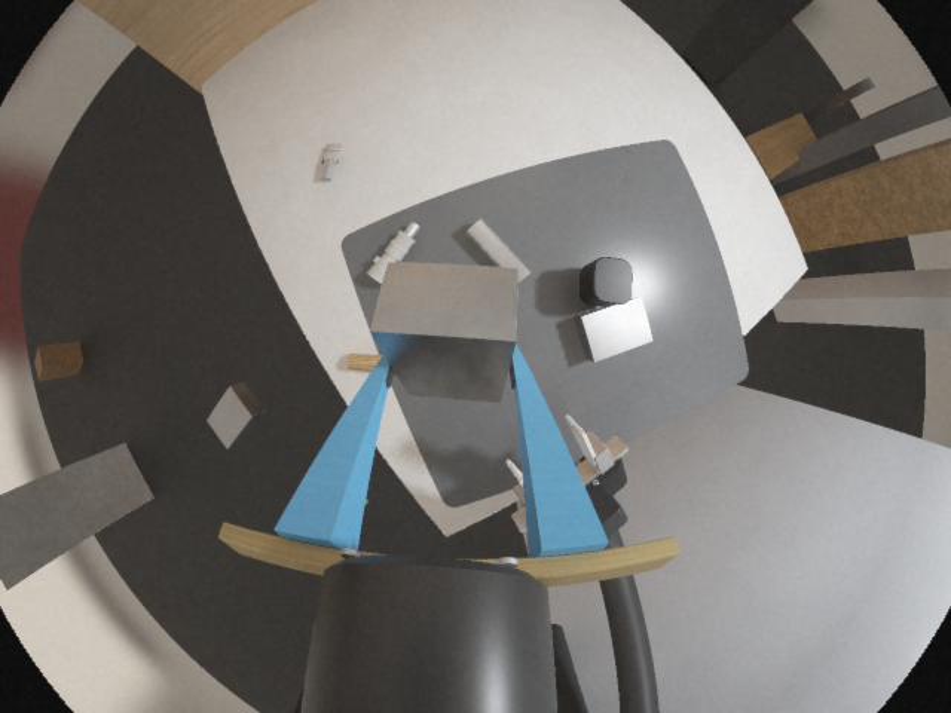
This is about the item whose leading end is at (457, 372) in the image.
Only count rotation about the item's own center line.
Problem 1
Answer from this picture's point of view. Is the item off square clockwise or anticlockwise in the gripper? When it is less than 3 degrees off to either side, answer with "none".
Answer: Clockwise
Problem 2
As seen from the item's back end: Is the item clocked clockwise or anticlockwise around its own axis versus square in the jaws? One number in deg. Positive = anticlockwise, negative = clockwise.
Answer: -4.7
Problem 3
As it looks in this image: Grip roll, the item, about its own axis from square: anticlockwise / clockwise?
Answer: Clockwise
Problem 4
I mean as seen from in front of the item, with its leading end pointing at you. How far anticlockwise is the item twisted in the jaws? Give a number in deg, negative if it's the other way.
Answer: 4.7
